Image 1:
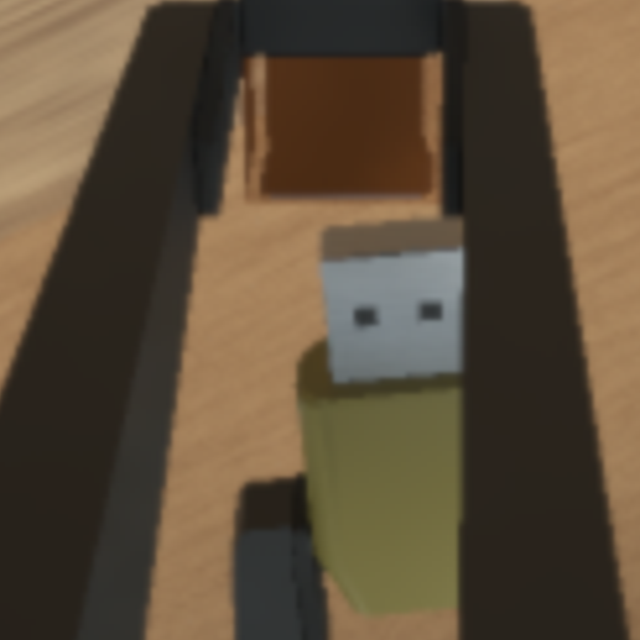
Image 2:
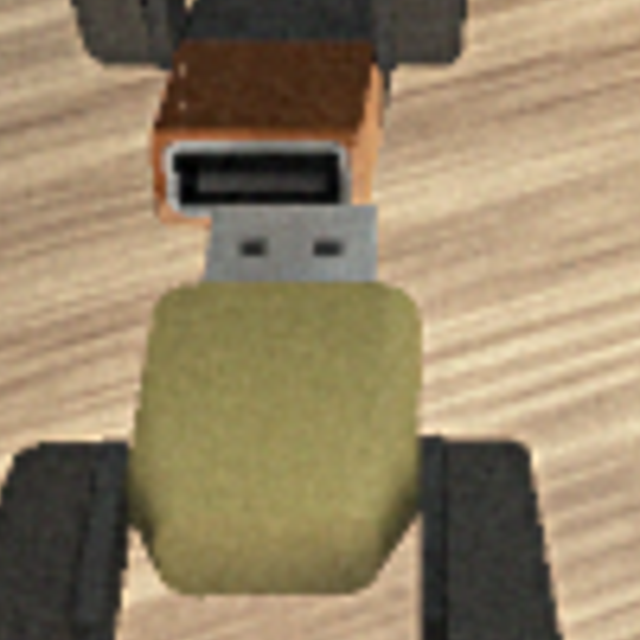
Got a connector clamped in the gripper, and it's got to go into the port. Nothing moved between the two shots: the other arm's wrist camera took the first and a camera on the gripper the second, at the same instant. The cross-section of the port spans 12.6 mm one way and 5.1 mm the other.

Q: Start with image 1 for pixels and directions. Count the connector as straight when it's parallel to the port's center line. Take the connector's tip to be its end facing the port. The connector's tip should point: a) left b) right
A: b
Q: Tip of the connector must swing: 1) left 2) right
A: 2
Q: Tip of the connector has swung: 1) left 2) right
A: 1
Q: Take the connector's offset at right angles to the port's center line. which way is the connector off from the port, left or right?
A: right
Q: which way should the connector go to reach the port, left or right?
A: left
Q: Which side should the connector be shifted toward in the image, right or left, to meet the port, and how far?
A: Left, 3.6 mm
